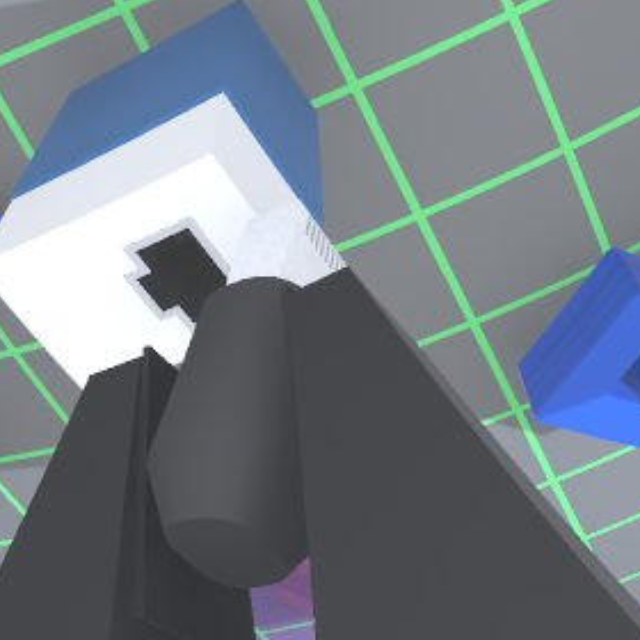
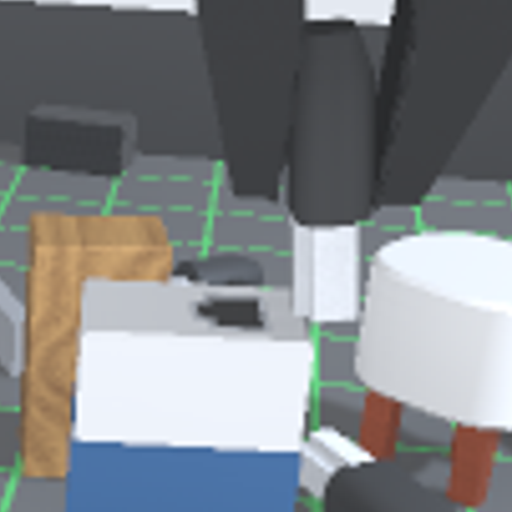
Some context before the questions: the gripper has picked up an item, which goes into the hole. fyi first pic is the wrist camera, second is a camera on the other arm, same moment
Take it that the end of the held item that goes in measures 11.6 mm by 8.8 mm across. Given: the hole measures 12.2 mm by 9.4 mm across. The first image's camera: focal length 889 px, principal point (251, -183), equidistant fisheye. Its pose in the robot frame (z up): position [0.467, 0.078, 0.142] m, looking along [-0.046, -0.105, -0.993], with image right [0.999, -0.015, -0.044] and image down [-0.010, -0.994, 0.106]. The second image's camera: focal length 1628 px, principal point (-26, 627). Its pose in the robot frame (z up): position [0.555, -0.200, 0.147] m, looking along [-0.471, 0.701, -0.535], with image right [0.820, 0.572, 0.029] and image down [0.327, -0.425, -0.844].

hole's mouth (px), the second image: (236, 312)
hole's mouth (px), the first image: (191, 277)
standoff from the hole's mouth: 2 mm
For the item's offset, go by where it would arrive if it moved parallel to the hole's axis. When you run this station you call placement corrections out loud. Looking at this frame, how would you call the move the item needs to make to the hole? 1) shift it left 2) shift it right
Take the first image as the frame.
1
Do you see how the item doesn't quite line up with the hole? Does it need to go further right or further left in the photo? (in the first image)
It needs to go further left.
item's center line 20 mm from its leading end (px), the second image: (329, 177)
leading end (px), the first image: (301, 246)
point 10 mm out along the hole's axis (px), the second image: (244, 249)
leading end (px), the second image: (330, 308)
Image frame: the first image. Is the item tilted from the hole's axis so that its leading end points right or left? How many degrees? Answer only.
7° right
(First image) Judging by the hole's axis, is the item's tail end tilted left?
yes
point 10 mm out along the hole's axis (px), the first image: (181, 330)
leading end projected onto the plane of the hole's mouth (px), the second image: (328, 320)
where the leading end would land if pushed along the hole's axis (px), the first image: (301, 237)
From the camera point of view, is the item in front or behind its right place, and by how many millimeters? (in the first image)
In front, 7 mm
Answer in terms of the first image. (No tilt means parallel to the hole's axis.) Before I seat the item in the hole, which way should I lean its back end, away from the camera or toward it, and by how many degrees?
Toward the camera, by 4 degrees.
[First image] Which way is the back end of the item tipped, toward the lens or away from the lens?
Away from the lens
